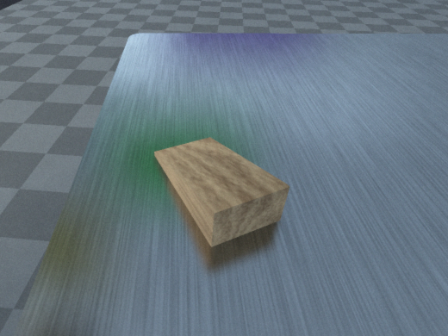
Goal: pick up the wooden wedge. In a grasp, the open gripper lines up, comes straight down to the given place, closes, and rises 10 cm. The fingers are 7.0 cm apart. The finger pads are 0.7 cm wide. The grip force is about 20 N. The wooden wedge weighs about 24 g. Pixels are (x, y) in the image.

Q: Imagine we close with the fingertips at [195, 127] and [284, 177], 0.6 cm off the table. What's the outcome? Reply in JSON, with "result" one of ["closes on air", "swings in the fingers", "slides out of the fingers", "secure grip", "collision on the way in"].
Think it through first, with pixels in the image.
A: Way in: clear.
The fingers overlap it by 0.1 cm from their tips.
They meet a corner or a slope.
That's too steep for friction to hold.
Answer: {"result": "slides out of the fingers"}
